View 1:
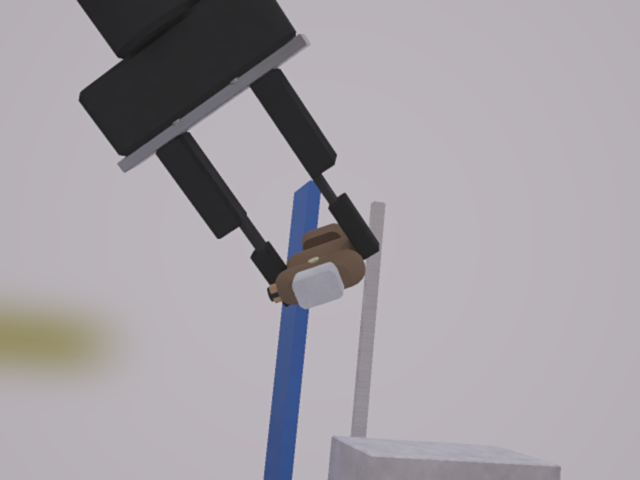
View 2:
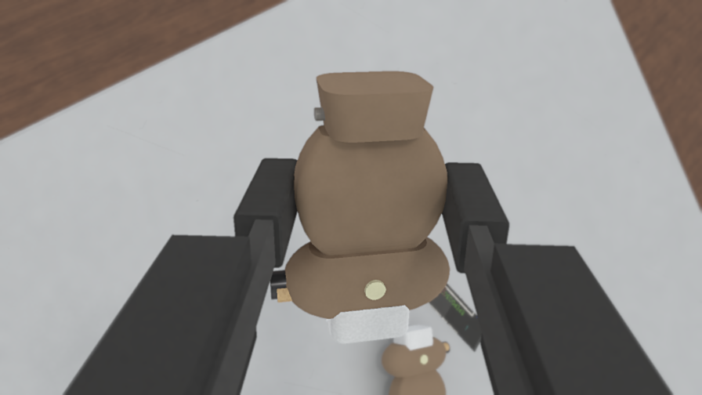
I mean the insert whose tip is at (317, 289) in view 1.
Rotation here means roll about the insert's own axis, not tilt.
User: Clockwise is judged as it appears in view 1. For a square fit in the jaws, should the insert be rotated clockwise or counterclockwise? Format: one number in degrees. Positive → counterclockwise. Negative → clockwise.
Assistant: 13
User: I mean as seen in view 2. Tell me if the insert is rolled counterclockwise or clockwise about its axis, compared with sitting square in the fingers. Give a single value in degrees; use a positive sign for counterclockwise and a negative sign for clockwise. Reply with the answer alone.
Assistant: 13
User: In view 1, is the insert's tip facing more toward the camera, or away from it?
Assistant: toward
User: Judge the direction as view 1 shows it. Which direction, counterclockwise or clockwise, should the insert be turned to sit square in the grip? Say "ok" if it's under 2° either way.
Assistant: counterclockwise
